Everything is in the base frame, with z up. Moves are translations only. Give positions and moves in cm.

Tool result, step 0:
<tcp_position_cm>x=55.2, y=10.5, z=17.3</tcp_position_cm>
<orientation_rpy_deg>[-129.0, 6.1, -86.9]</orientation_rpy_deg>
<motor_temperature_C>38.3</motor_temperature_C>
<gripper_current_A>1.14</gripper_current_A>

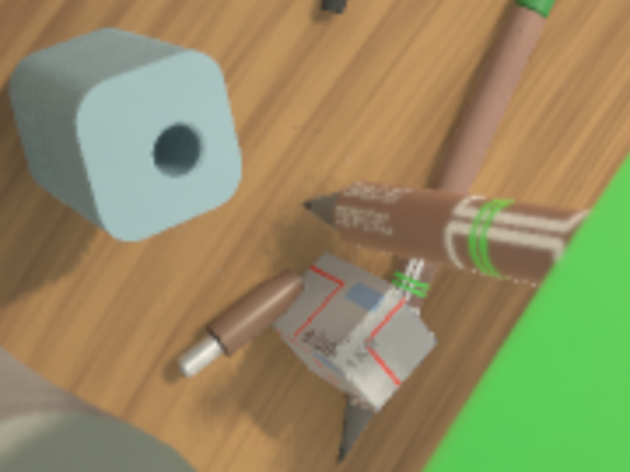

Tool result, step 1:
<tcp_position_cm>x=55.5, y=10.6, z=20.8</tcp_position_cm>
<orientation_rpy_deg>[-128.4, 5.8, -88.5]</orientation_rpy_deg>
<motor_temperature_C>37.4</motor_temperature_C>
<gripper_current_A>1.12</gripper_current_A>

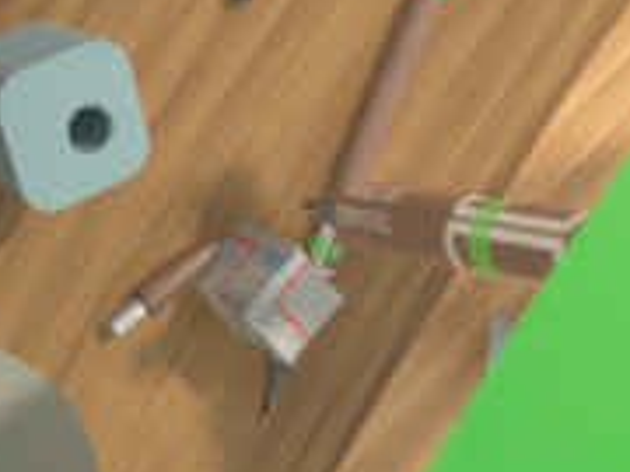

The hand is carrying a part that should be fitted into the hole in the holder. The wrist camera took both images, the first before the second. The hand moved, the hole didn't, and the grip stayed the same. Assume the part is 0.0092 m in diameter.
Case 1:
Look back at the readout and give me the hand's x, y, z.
x=55.5, y=10.6, z=20.8
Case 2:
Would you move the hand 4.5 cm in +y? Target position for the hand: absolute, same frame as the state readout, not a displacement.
x=55.5, y=15.1, z=20.8
